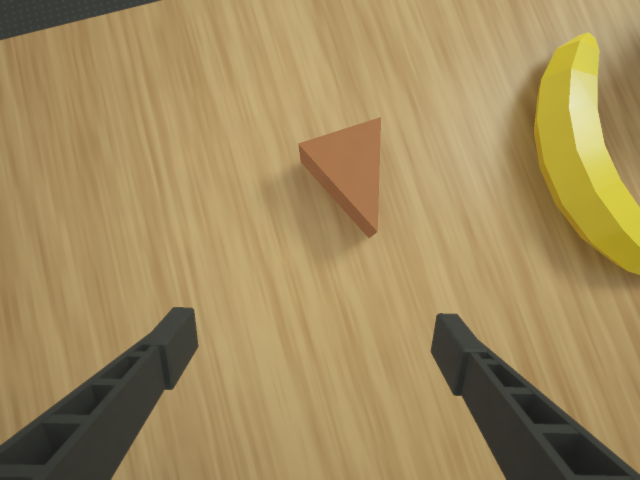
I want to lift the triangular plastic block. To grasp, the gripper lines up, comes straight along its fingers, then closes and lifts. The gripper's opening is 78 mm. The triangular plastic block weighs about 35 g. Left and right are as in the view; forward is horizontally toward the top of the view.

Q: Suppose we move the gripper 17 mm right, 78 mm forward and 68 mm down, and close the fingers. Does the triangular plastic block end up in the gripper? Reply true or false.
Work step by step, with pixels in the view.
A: Open fingertips: (278, 171) and (411, 174)
Their height above the table: 13 mm
Way in: clear.
The fingers overlap it by 18 mm from their tips.
Width at the pads: 38 mm
Once gripped, the pads press on it about 20° from head-on.
Weight: about 35 g
Center of mass: (349, 171)
The pads can hold that.
Answer: true
